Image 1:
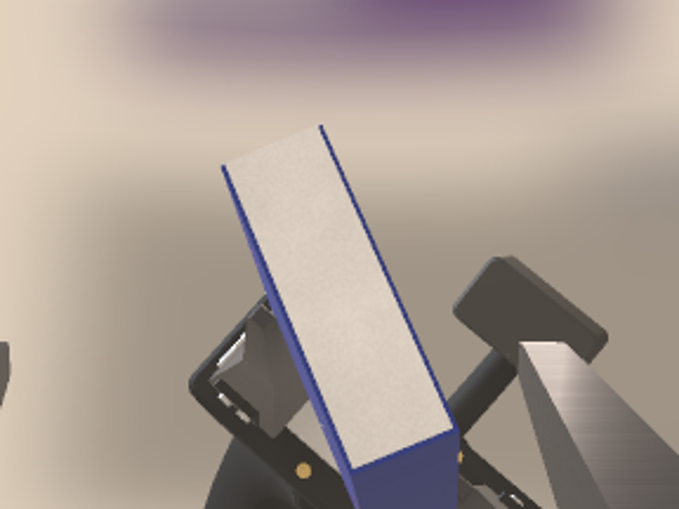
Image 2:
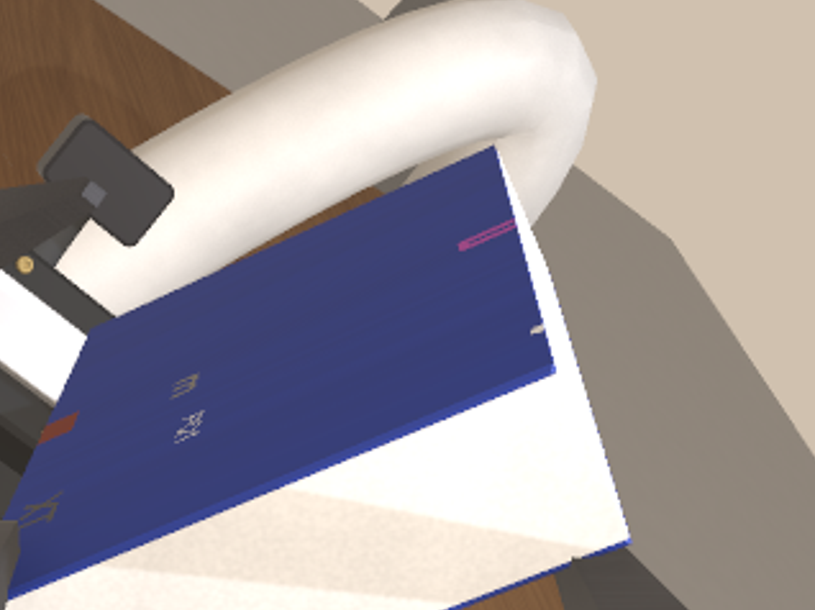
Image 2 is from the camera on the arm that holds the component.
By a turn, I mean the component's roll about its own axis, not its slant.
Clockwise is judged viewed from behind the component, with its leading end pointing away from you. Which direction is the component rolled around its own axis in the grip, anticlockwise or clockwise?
Anticlockwise
